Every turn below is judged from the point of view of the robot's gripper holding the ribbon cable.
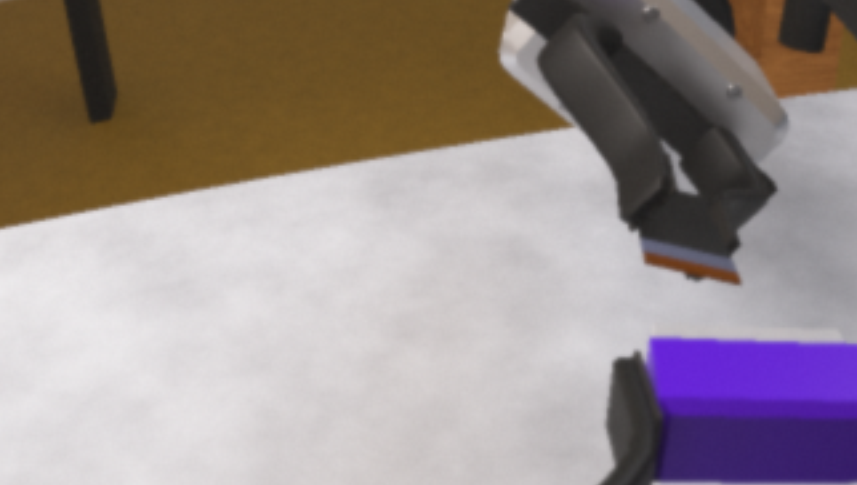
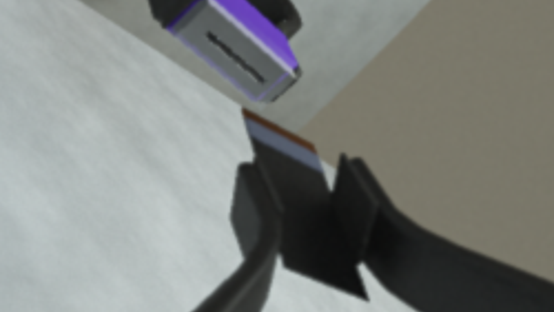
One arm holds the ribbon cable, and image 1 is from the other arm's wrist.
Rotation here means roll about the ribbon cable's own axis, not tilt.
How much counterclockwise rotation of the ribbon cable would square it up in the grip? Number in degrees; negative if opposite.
28
